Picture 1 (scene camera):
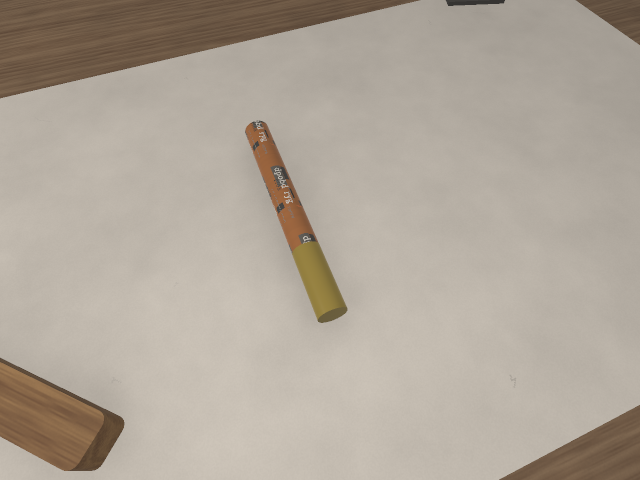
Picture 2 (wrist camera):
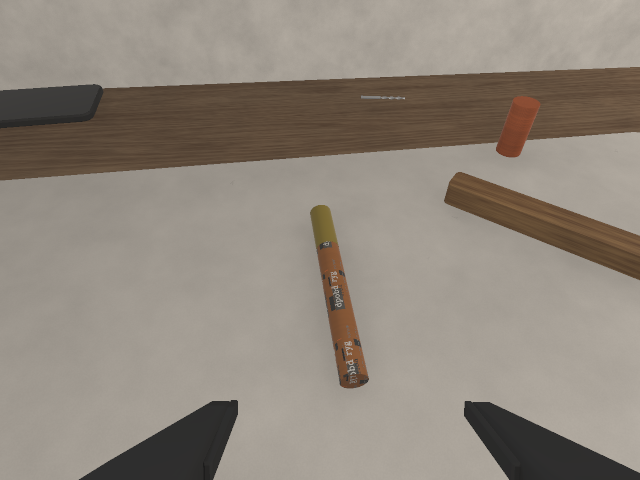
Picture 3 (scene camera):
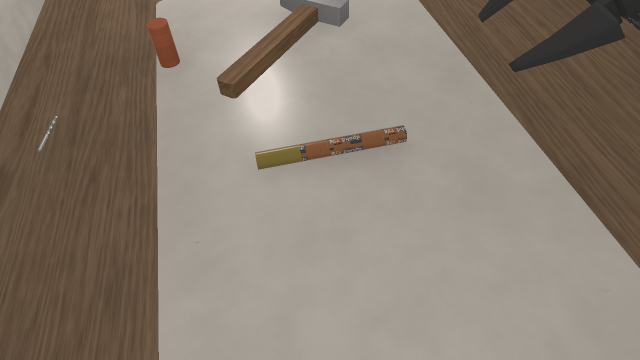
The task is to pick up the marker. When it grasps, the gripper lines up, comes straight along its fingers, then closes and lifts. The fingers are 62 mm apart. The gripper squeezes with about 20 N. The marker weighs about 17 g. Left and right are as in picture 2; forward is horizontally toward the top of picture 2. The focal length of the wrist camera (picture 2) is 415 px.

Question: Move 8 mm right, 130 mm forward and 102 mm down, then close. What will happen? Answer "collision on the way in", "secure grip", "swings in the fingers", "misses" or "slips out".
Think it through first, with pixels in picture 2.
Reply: Open fingertips: (297, 281) and (389, 282)
Their height above the table: 4 mm
Way in: clear.
The fingers overlap it by 21 mm from their tips.
Width at the pads: 16 mm
Once gripped, the pads press on it about 10° from head-on.
Weight: about 17 g
Center of mass: (334, 281)
The pads can hold that.
Answer: secure grip

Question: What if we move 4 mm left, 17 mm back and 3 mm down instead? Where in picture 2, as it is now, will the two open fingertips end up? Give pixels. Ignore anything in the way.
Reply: (212, 478) and (459, 479)

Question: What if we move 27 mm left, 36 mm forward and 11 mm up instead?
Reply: (164, 279) and (359, 280)

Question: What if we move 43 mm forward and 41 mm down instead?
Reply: (265, 347) and (413, 348)

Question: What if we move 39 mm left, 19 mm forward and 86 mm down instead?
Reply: (181, 448) and (319, 448)

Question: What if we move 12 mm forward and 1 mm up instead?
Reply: (243, 365) and (454, 366)

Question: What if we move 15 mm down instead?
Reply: (244, 428) and (450, 429)

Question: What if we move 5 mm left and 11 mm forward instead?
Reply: (227, 371) and (438, 372)

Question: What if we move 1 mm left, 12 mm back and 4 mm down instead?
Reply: (231, 459) and (469, 460)
